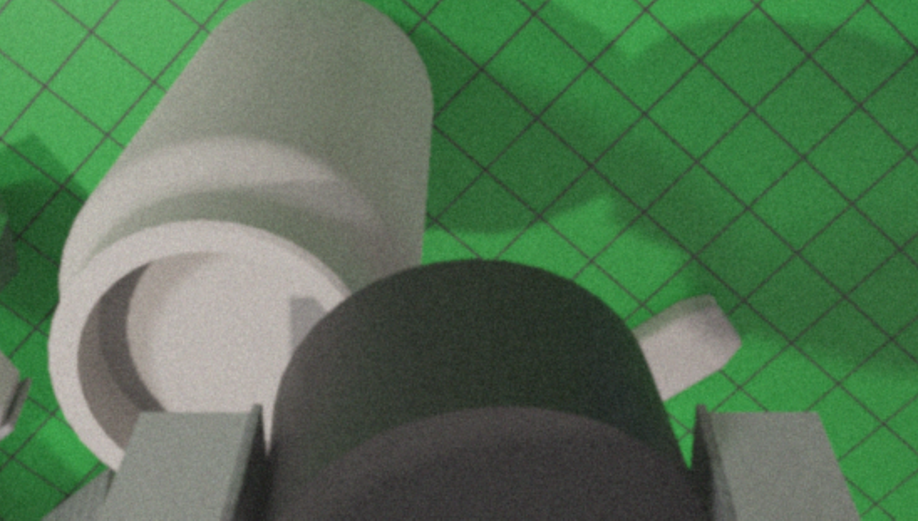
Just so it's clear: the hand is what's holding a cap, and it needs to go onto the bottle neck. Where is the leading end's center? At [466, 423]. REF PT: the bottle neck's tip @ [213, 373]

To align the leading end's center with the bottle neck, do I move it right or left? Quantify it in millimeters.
Left, 31.0 mm

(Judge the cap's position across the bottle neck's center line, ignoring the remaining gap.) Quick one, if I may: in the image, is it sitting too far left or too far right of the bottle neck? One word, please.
right

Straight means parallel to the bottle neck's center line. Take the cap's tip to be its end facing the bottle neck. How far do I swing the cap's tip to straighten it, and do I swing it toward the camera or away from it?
2°, away from the camera

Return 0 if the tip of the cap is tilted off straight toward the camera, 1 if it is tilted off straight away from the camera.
0

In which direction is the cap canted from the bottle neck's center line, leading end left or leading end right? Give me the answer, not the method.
Left
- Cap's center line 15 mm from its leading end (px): [477, 512]
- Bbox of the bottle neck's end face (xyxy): [53, 230, 371, 503]
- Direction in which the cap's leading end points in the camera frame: [-0.09, -0.40, 0.91]
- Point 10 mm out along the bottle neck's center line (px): [195, 421]
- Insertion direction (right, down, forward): [-0.01, -0.34, 0.94]
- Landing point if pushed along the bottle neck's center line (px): [466, 401]
